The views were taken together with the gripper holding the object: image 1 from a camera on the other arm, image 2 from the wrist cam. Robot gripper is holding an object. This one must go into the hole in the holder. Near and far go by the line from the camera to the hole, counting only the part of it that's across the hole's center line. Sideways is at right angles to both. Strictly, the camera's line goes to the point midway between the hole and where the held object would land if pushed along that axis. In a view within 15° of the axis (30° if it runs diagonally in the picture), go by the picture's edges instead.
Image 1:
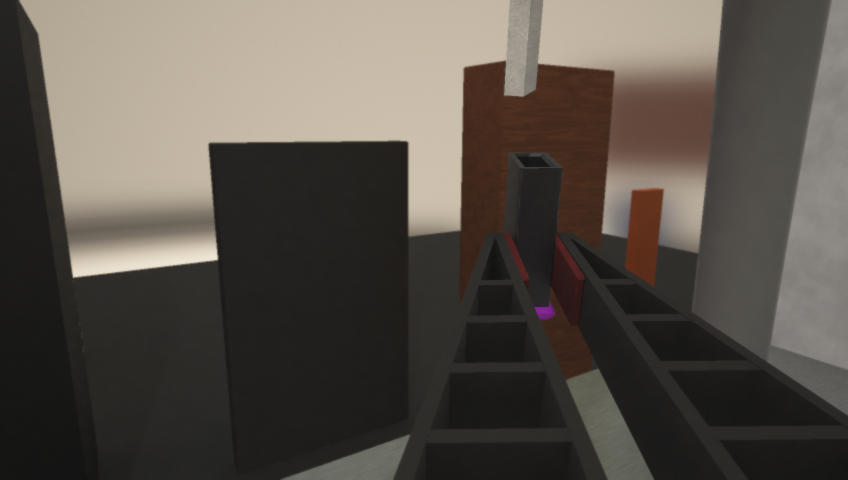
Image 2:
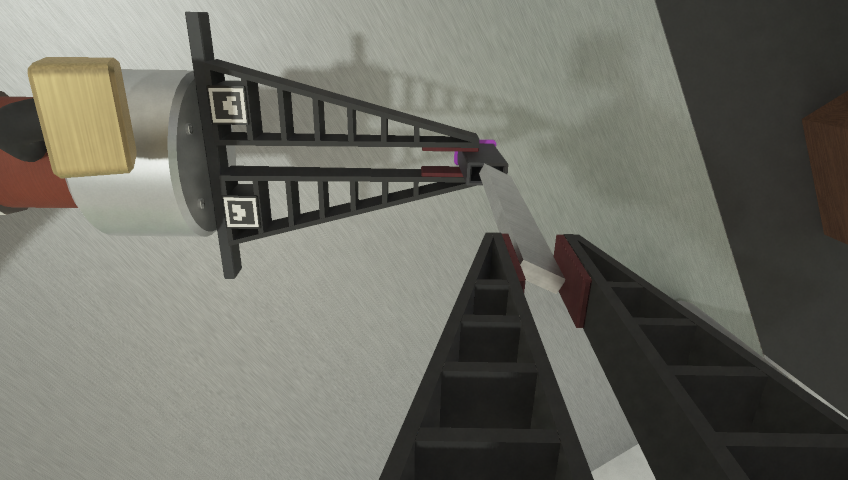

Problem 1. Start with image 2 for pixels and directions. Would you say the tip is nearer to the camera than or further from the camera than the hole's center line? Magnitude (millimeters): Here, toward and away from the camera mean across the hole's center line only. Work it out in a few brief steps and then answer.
Image 2: tip at (495, 174), hole at (487, 174)
Image 1: tip at (520, 92), hole at (534, 159)
Let g be the gap along the axis, d the offset away from image 2's camera, and s the offset to the right in image 2
s ≈ 2.7 mm
In image 2 it looks 1.8 mm out along the axis: 0.32 g + 0.95 d - 0.02 s = 1.8
In image 1 it looks 16.2 mm out along the axis: 0.98 g + 0.15 d + 0.15 s = 16.2
Solving: g = 16.7 mm, d = -3.7 mm
=> Nearer, 3.7 mm
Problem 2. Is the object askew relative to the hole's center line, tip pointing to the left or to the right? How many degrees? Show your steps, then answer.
Tip at (495, 174)
50 mm back along its center line: (514, 218)
If it were straight, that would be at (521, 218)
The difference has a component of 6.5 px to the left
At about 3.17 px/mm, that's 6.5 / 3.17 = 2.1 mm
Its tail end leans asin(2.1 / 50) = 2° that way, so its tip points to the right
=> Right, 2°
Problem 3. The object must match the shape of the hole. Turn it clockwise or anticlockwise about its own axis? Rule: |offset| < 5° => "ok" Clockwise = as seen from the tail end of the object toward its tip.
Anticlockwise
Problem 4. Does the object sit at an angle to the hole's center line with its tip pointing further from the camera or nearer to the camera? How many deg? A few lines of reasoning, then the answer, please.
Tip at (495, 174)
50 mm back along its center line: (514, 218)
If it were straight, that would be at (521, 218)
The difference has a component of 3.7 px nearer to the camera
At about 2.84 px/mm, that's 3.7 / 2.84 = 1.3 mm
Its tail end leans asin(1.3 / 50) = 1° that way, so its tip points further from the camera
=> Further, 1°
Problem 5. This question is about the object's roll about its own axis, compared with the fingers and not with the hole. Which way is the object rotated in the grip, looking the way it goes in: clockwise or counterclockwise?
clockwise
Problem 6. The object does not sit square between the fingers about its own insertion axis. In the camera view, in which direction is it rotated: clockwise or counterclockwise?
Clockwise
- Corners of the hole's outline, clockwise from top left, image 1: (516, 154), (540, 153), (553, 166), (527, 166)
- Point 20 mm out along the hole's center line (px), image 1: (540, 78)
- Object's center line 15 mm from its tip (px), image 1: (525, 26)
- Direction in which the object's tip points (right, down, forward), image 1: [0.00, 0.91, 0.41]
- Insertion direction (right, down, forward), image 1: [0.00, 0.93, 0.37]
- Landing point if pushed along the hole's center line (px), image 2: (488, 164)
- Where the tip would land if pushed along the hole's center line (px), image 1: (516, 159)
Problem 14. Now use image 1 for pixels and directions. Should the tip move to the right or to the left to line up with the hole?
Right
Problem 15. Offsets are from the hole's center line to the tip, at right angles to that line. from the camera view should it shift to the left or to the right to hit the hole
to the right
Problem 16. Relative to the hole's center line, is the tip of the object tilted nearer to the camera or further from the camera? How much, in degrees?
Further, 3°
